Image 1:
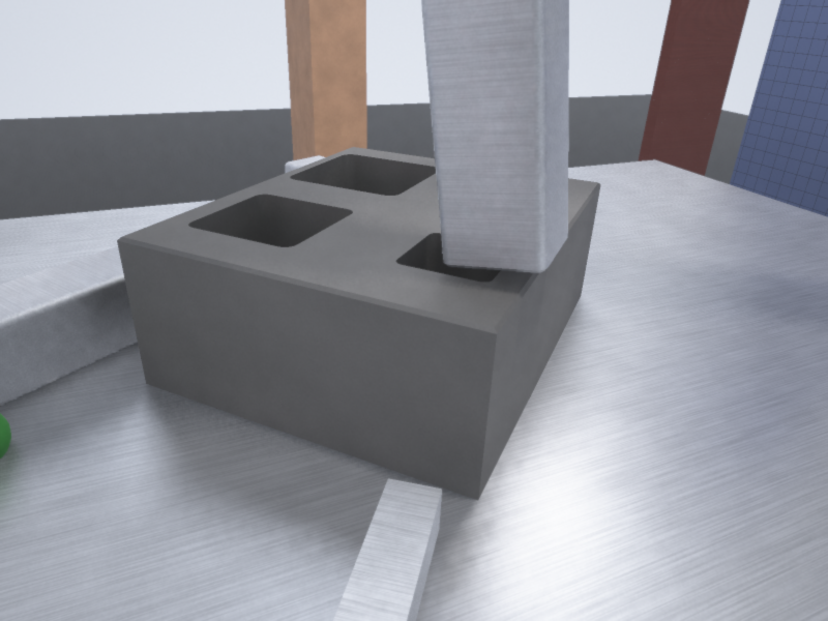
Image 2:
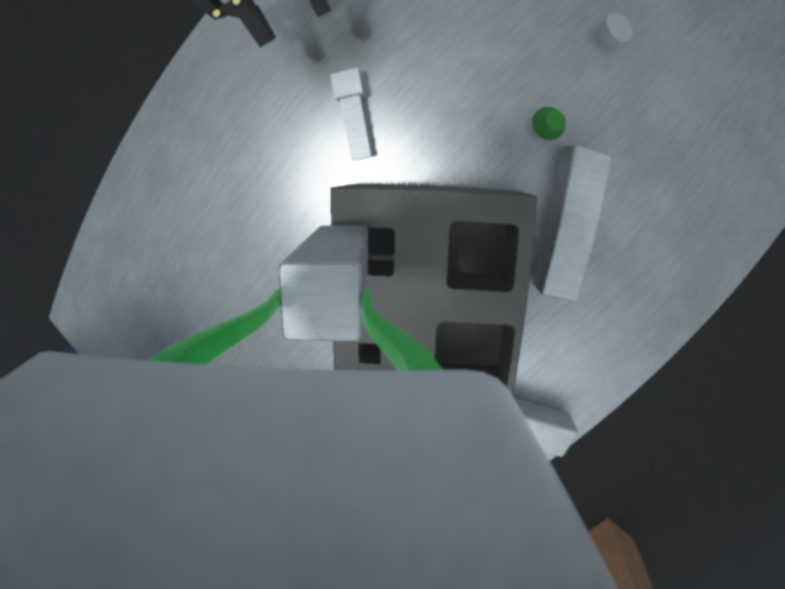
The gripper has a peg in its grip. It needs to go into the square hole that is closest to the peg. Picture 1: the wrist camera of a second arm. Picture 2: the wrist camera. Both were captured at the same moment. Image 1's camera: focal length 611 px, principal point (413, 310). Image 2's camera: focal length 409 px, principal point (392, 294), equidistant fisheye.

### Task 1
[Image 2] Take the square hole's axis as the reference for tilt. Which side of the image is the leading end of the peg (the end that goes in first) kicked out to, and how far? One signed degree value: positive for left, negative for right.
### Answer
8°

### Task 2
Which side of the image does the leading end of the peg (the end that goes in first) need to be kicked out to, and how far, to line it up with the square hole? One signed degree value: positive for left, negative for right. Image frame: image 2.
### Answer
-8°

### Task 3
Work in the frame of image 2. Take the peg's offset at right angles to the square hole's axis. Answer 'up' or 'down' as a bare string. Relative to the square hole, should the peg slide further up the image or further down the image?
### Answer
down

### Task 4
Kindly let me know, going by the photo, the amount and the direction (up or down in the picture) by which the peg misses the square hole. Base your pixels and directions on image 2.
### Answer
Up, 2.7 mm

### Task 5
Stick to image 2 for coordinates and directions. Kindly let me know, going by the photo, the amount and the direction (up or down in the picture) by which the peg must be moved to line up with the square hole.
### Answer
Down, 2.7 mm

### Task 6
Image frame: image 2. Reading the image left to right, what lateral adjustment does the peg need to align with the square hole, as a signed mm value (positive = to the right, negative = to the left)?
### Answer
+17.6 mm

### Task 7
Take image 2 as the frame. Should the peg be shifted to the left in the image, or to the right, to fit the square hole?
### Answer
It should be shifted to the right.
